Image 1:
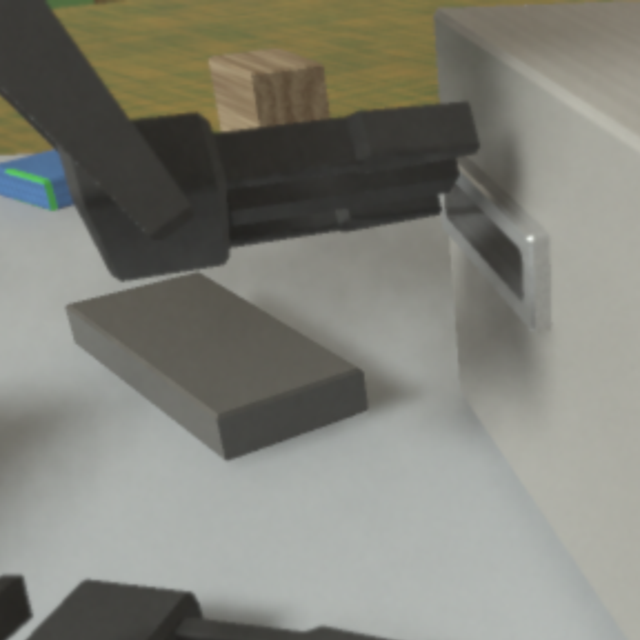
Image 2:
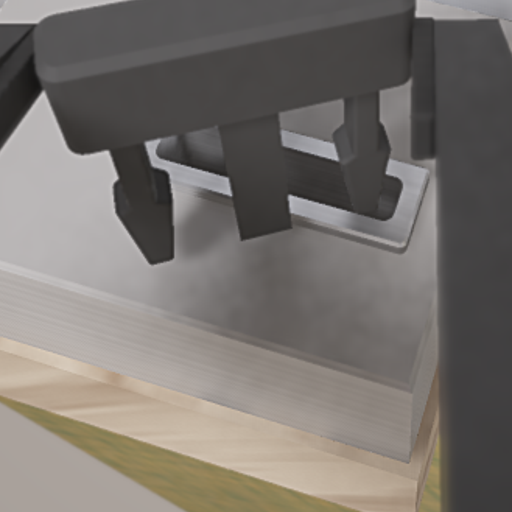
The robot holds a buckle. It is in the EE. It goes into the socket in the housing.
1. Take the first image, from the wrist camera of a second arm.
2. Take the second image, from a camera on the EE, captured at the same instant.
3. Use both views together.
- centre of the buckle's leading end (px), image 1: (452, 163)
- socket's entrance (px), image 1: (480, 232)
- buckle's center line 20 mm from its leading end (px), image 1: (290, 186)
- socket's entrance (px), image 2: (278, 168)
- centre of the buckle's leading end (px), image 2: (263, 218)
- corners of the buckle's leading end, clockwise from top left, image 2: (143, 228), (369, 174), (379, 208), (148, 266)
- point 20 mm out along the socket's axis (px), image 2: (264, 88)
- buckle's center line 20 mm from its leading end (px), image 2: (249, 133)
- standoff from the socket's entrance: 2.7 mm
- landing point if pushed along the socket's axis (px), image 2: (265, 227)
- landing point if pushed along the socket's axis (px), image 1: (472, 161)

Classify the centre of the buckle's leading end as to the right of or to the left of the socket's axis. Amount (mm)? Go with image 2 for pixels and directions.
3.3 mm left

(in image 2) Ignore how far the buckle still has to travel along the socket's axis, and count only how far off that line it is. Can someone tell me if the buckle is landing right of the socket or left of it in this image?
It's landing left of it.

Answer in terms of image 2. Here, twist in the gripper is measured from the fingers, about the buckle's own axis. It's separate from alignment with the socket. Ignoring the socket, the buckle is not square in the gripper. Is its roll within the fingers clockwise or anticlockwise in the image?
Anticlockwise

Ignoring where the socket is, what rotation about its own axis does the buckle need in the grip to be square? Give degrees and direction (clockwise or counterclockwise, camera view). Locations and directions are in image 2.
16.3° clockwise

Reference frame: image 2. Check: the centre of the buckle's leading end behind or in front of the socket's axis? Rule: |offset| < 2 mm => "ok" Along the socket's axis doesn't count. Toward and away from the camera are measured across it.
in front

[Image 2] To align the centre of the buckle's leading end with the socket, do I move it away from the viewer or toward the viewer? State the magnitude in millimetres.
8.1 mm away

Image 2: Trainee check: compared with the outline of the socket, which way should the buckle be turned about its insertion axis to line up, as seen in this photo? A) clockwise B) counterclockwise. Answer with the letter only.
A

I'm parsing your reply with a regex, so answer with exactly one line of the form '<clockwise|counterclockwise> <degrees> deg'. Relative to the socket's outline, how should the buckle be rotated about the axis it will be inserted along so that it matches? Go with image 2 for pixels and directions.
clockwise 32.9 deg

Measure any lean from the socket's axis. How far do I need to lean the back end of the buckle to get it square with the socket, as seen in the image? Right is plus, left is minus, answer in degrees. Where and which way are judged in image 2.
-1.6°

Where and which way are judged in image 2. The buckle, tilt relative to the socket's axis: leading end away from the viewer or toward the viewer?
toward

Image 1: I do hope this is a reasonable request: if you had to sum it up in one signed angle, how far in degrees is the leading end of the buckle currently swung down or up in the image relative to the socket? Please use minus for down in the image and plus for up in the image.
+2.7°

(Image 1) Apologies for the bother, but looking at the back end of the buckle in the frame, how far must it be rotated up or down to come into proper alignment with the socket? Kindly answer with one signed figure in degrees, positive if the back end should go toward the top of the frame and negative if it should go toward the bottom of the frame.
+2.7°
